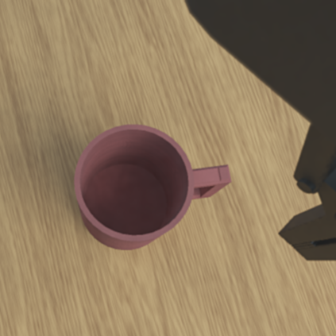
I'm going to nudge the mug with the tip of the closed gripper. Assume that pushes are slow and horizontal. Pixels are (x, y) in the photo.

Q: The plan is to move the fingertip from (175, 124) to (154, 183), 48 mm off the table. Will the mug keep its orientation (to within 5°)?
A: No

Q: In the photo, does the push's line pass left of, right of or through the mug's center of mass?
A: Right of it

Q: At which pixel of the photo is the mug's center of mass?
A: (136, 195)
